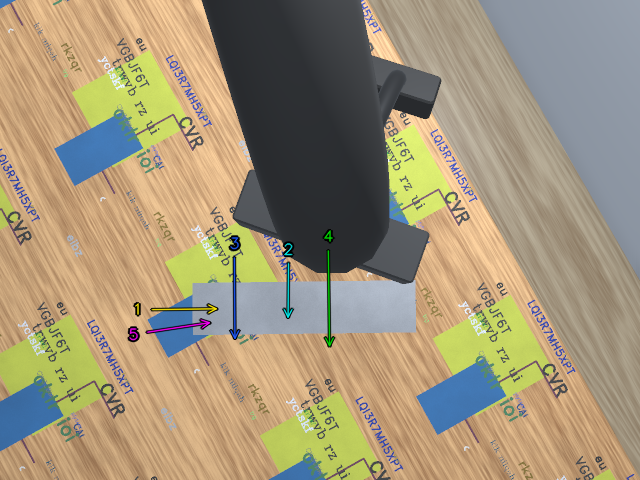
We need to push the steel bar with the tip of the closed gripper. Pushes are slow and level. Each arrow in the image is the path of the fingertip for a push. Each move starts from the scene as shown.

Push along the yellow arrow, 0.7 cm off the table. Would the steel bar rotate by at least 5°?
No

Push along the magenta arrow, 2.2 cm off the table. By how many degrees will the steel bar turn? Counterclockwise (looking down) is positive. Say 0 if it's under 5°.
0
